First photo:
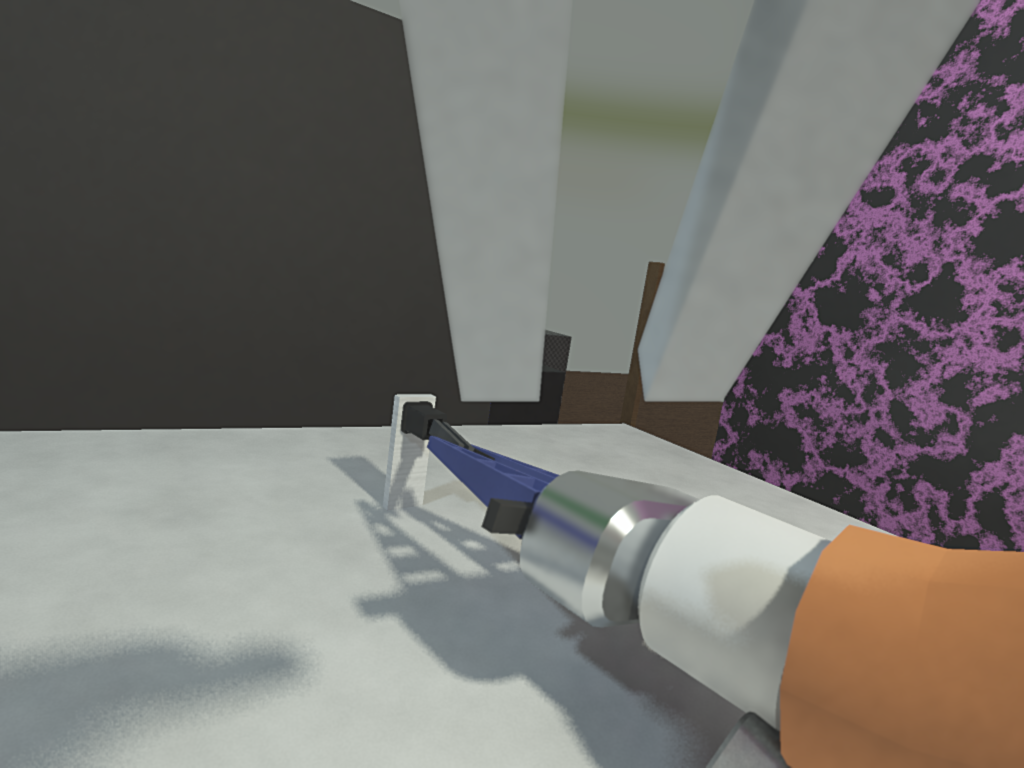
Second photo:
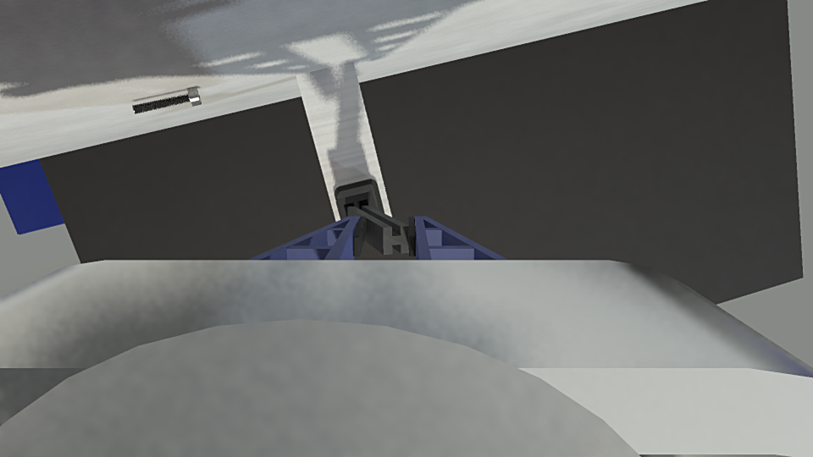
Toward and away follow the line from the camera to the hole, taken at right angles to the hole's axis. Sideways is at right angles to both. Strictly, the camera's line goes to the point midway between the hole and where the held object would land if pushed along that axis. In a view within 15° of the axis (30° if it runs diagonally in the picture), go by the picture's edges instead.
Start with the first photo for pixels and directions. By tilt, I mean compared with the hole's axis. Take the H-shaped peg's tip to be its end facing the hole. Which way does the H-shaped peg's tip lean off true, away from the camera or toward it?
Away

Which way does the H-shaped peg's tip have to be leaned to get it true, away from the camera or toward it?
Toward

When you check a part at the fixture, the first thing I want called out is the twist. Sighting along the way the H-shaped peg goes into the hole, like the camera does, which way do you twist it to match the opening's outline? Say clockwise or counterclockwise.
counterclockwise
